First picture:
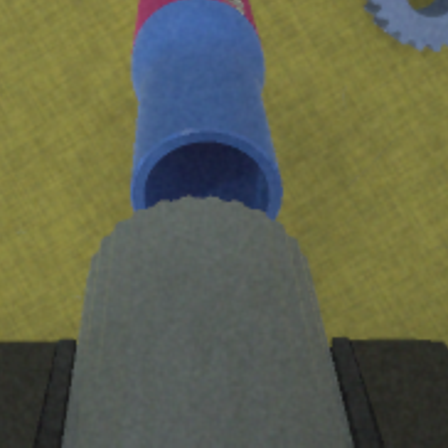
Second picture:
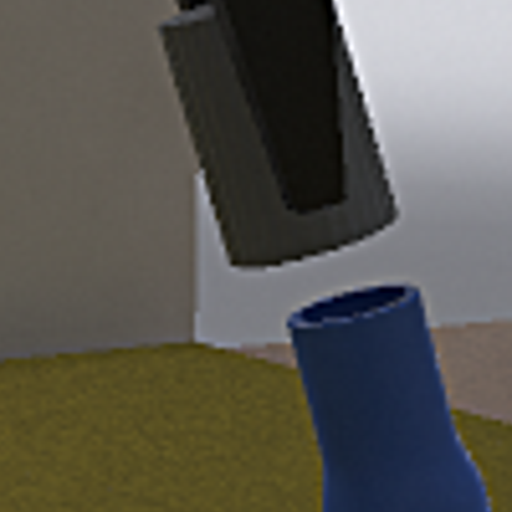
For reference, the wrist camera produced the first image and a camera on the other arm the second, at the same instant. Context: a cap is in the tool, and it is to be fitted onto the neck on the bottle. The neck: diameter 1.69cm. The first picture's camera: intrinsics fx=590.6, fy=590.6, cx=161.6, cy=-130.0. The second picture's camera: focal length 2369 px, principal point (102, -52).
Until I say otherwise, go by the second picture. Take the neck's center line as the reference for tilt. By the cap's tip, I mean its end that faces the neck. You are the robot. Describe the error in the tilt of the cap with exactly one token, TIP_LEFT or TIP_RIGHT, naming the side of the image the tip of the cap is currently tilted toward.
TIP_RIGHT

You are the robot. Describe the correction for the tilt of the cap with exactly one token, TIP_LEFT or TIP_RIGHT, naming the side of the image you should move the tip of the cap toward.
TIP_LEFT

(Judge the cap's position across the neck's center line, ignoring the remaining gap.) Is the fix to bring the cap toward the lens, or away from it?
Toward the lens, 1 mm.

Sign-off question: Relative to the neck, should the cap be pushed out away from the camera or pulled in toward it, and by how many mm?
In toward the camera, 1 mm

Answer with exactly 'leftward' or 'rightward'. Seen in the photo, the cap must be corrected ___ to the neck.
rightward

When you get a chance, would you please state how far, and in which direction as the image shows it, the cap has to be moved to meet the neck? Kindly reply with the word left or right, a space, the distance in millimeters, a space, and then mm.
right 3 mm
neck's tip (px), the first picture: (206, 196)
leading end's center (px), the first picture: (198, 287)
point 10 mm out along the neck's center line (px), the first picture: (211, 277)
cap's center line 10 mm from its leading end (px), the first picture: (204, 405)
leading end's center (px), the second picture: (313, 239)
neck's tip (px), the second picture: (352, 304)
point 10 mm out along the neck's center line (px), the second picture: (332, 226)
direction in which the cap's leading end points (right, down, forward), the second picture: [0.29, 0.96, 0.04]
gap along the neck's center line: 9 mm
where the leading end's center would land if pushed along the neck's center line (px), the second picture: (331, 307)
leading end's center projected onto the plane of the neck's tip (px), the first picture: (195, 215)

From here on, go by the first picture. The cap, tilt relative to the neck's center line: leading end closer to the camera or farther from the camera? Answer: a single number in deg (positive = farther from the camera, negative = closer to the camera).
-3
